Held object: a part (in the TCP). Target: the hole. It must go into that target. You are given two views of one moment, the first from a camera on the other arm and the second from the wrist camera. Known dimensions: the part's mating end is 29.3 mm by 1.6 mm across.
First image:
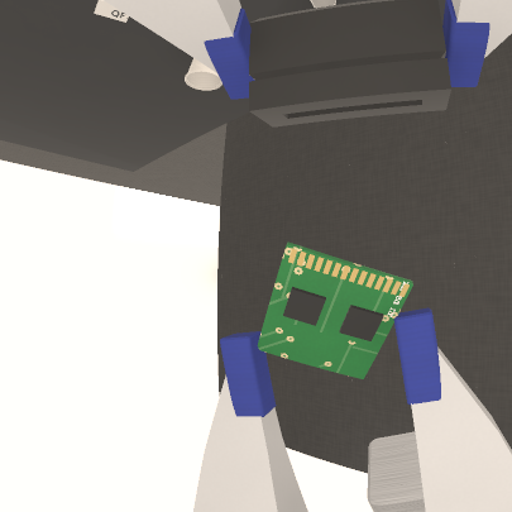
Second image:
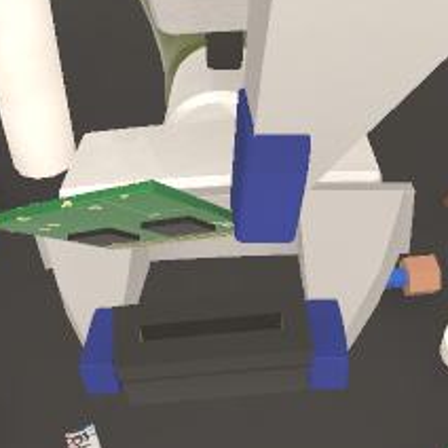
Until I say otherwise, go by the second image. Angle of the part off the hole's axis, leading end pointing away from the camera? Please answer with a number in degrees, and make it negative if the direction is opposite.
22
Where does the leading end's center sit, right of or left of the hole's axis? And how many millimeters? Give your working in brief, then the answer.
Leading end at [183, 236], hole at [210, 326]
Gap along the axis ≈ 34.3 mm
Pushed straight in, it lands at [199, 328]
Its miss has a component of 10.7 px left
Scale that way ≈ 4.58 px/mm
Offset = 10.7 / 4.58 = 2.3 mm
Final answer: 2.3 mm left
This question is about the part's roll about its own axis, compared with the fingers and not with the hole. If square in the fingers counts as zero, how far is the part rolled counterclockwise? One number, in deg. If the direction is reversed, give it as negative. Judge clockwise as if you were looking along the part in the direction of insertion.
-1
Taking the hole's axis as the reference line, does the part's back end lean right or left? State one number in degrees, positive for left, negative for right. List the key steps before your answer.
Leading end at [183, 236]
30 mm back along its center line: [73, 207]
If it were straight, that would be at [159, 113]
The difference has a component of 100.7 px left
At about 7.32 px/mm, that's 100.7 / 7.32 = 13.8 mm
Its back end leans asin(13.8 / 30) = 27° that way, so its leading end points right
Final answer: 27
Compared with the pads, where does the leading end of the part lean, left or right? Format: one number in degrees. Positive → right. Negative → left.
32
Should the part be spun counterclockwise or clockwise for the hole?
Counterclockwise
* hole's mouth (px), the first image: [352, 108]
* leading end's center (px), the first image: [351, 263]
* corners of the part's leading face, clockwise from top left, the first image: [287, 241], [412, 280], [413, 284], [286, 244]
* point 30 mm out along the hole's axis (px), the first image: [360, 243]
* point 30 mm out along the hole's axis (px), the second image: [198, 248]
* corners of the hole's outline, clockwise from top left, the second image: [138, 326], [281, 312], [283, 328], [139, 341]
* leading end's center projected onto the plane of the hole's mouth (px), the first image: [342, 109]
